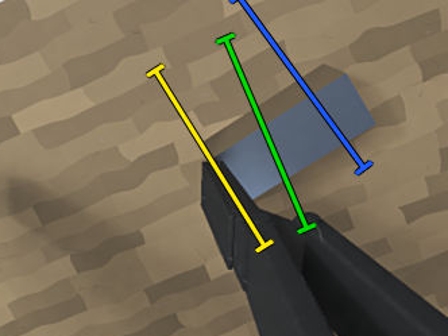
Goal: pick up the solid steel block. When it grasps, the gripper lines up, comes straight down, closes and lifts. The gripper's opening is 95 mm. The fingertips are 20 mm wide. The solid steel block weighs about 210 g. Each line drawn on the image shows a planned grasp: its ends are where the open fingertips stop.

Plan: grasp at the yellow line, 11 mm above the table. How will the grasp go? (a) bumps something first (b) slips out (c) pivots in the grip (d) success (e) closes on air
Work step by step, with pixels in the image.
Open fingertips: [155, 70] and [264, 246]
Way in: clear.
The fingers overlap it by 7 mm from their tips.
Width at the pads: 25 mm
Once gripped, the pads press on it head-on.
Weight: about 210 g
Center of mass: [283, 133], 27 mm horizontally from the middle of where it's gripped
The pads can hold that.
Answer: d
